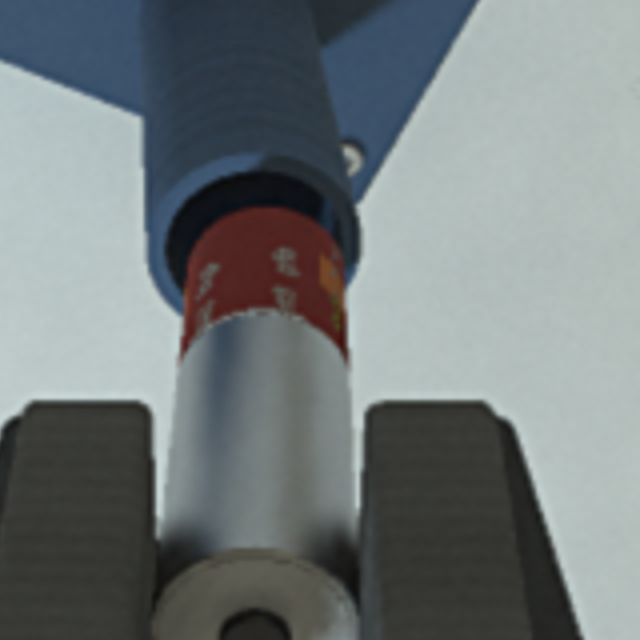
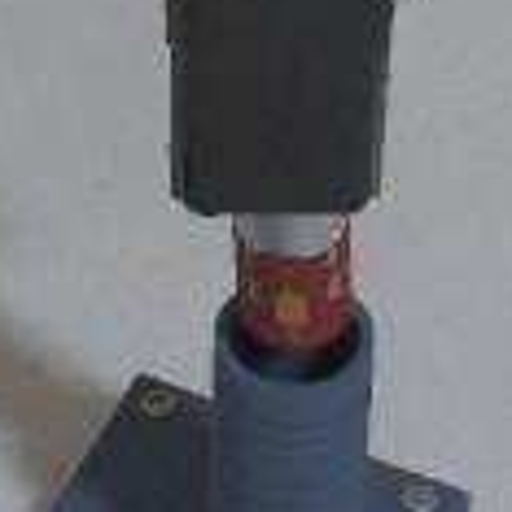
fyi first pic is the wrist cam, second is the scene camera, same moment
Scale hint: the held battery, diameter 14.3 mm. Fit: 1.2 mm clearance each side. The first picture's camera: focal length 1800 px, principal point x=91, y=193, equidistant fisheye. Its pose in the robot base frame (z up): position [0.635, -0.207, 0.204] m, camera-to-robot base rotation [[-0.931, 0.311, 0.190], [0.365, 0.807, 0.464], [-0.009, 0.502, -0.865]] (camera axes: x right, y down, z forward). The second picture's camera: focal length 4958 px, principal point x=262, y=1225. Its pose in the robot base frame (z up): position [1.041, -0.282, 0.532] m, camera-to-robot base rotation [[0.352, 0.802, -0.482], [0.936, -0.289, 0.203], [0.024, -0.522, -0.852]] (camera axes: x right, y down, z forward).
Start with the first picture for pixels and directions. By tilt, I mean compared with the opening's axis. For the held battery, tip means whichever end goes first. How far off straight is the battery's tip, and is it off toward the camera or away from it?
5°, away from the camera
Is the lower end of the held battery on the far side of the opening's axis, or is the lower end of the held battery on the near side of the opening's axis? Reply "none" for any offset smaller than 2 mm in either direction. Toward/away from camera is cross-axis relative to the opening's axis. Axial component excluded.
none
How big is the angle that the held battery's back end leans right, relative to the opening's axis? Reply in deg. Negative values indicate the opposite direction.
-4
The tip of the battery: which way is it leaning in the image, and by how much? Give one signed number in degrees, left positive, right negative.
-4°
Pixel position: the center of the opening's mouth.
x=254, y=248
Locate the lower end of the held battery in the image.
x=266, y=275
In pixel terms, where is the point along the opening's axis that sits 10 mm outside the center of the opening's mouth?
x=262, y=308
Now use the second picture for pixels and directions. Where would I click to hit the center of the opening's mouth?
x=294, y=334
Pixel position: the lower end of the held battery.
x=296, y=304
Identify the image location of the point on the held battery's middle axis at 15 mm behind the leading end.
x=291, y=229
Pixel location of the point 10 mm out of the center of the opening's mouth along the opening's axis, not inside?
x=296, y=279
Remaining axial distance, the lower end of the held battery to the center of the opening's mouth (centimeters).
0.46 cm
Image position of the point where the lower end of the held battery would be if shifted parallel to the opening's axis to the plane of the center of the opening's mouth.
x=295, y=329
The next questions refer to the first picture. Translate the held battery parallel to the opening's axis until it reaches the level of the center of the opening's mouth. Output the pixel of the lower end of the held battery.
x=262, y=249
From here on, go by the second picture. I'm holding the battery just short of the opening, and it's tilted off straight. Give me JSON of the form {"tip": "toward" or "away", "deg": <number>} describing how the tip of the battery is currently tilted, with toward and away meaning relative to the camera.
{"tip": "away", "deg": 5}
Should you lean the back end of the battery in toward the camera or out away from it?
away
